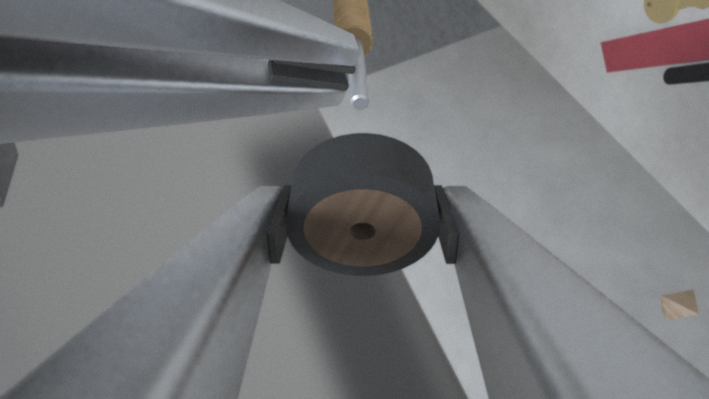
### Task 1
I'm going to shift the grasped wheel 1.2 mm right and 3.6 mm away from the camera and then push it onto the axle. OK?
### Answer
No. That move goes the wrong way. Swing the grasped wheel's back end 3 deg right and 5 deg away from the camera, pivoting on its leading end. Move the grasped wheel 1.2 mm right and 3.6 mm toward the camera. Then guide it straight on.
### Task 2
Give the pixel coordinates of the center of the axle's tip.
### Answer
(359, 103)
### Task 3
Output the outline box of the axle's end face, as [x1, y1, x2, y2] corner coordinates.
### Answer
[352, 98, 367, 109]
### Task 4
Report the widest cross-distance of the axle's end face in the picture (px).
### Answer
14
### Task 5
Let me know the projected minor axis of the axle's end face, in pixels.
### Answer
11
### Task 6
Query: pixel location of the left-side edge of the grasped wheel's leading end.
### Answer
(293, 190)
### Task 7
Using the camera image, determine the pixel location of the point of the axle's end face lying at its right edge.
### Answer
(367, 103)
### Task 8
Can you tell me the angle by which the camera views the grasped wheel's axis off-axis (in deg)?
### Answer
44
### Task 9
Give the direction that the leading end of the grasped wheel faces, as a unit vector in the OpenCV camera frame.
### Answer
[0.01, -0.71, 0.70]
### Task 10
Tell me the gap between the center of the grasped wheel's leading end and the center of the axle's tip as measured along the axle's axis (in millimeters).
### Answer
27.8
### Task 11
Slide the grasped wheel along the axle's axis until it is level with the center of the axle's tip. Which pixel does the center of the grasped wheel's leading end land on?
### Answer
(356, 114)
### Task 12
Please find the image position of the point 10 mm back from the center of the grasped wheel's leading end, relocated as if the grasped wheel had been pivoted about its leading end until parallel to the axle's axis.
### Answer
(365, 219)
